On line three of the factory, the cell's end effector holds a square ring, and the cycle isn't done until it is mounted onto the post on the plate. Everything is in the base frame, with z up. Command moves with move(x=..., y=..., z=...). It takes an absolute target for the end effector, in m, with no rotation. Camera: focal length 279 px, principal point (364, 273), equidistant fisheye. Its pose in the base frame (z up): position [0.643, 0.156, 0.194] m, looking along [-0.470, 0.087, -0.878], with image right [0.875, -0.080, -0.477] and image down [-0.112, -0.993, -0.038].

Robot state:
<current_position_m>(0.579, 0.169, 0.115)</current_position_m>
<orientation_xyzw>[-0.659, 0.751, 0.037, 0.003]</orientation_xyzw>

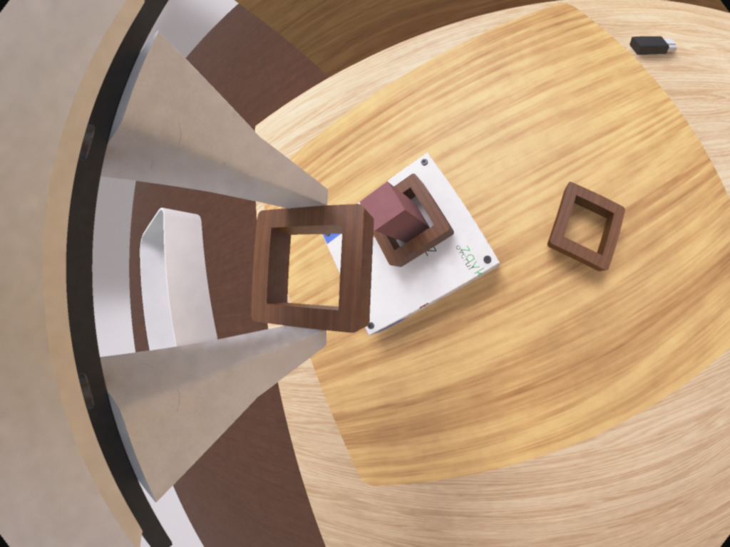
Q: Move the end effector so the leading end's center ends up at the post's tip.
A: move(x=0.593, y=0.202, z=0.079)

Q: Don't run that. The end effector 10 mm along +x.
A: move(x=0.589, y=0.169, z=0.115)
